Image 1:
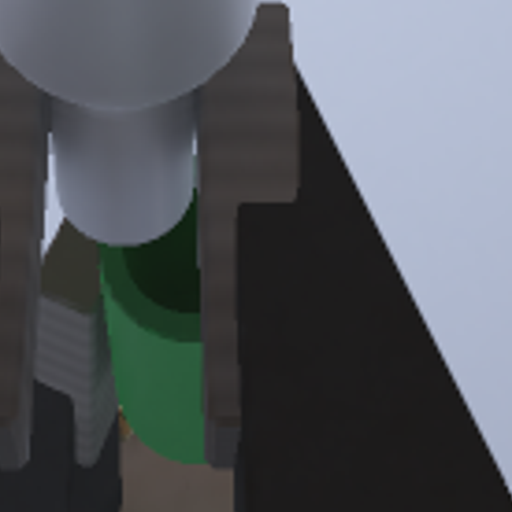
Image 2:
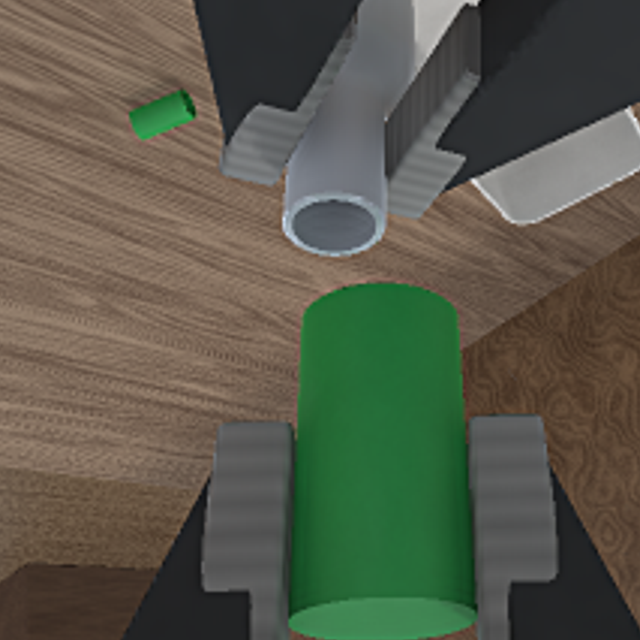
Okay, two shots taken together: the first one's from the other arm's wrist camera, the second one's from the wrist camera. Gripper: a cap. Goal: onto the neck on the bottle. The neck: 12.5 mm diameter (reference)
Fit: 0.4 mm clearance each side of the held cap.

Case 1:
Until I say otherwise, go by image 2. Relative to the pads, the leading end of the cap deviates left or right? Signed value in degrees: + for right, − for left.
0

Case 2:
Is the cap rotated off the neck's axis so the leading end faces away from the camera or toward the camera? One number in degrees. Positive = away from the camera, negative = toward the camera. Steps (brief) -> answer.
Leading end at (380, 320)
30 mm back along its center line: (383, 605)
If it were straight, that would be at (381, 597)
The difference has a component of 8.9 px away from the camera
At about 3.59 px/mm, that's 8.9 / 3.59 = 2.5 mm
Its rear end leans asin(2.5 / 30) = 5° that way, so its leading end points toward the camera
Answer: -5

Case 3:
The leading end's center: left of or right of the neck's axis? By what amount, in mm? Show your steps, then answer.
Leading end at (380, 320), neck at (334, 226)
Gap along the axis ≈ 11.3 mm
Pushed straight on, it lands at (379, 240)
Its miss has a component of 45.8 px right
Scale that way ≈ 8.21 px/mm
Offset = 45.8 / 8.21 = 5.6 mm
Answer: right, 5.6 mm

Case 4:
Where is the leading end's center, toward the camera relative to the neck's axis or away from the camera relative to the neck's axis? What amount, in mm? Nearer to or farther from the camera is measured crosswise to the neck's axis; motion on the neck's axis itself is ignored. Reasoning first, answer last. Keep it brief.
Image 2: leading end at (380, 320), neck at (334, 226)
Image 1: leading end at (190, 241), neck at (125, 180)
Let g be the gap along the axis, d the offset away from image 2's camera, and s the offset to the right in image 2
s ≈ 5.6 mm
In image 2 it looks 10.5 mm out along the axis: 0.79 g + 0.61 d - 0.02 s = 10.5
In image 1 it looks 5.7 mm out along the axis: 0.53 g - 0.79 d + 0.32 s = 5.7
Solving: g = 11.4 mm, d = 2.7 mm
Answer: away, 2.7 mm

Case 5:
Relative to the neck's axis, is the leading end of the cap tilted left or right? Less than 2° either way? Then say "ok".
ok

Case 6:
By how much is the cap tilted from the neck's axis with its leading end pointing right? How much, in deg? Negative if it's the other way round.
0
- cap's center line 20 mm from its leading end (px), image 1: (193, 329)
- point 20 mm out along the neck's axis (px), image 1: (127, 295)
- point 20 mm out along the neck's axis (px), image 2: (328, 377)
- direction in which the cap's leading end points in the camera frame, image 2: [-0.04, -0.78, 0.63]
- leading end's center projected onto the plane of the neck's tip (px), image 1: (193, 173)
